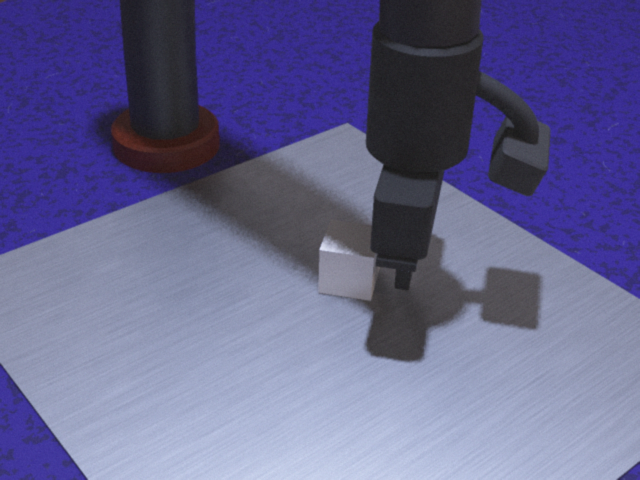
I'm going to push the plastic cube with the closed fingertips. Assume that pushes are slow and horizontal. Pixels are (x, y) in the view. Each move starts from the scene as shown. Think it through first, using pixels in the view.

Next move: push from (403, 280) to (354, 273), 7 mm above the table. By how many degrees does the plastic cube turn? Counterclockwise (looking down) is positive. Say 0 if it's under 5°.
Center of mass: (350, 259)
The line of the push goes through the center of mass.
That leaves almost no lever to turn it.
Answer: 0

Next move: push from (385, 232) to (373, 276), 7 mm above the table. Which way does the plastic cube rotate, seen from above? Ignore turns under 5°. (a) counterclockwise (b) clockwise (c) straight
Center of mass: (350, 259)
Looking along the push, its line passes 17 mm left of the center of mass.
Pushing on the left turns it clockwise.
Answer: b

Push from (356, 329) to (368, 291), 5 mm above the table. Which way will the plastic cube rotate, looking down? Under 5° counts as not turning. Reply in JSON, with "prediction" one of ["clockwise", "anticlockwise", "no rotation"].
Center of mass: (350, 259)
Looking along the push, its line passes 16 mm right of the center of mass.
Pushing on the right turns it counterclockwise.
Answer: {"prediction": "anticlockwise"}

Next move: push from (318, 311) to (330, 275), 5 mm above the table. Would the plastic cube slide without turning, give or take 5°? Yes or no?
Center of mass: (350, 259)
Looking along the push, its line passes 13 mm left of the center of mass.
Pushing on the left turns it clockwise.
Answer: No

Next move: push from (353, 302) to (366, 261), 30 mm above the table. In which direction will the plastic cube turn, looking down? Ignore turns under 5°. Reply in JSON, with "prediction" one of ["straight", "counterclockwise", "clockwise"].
Center of mass: (350, 259)
Looking along the push, its line passes 13 mm right of the center of mass.
Pushing on the right turns it counterclockwise.
Answer: {"prediction": "counterclockwise"}
